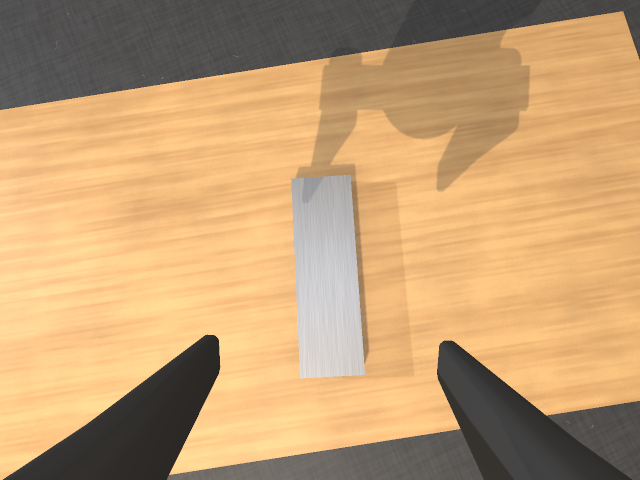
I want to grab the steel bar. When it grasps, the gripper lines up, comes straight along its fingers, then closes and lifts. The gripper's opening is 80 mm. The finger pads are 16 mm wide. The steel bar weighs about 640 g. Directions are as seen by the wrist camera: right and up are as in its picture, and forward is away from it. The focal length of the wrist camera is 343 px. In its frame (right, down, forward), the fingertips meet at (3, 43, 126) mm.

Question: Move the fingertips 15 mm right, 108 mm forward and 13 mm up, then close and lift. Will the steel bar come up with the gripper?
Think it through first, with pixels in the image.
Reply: Open fingertips: (288, 281) and (406, 284)
Their height above the table: 10 mm
Way in: clear.
The fingers overlap it by 8 mm from their tips.
Width at the pads: 42 mm
Once gripped, the pads press on it about 5° from head-on.
Weight: about 640 g
Center of mass: (326, 272)
The pads can hold that.
Answer: Yes.

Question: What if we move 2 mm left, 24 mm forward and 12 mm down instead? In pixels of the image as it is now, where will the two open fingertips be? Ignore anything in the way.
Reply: (230, 362) and (413, 367)

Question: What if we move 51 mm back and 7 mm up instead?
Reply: (152, 397) and (519, 407)
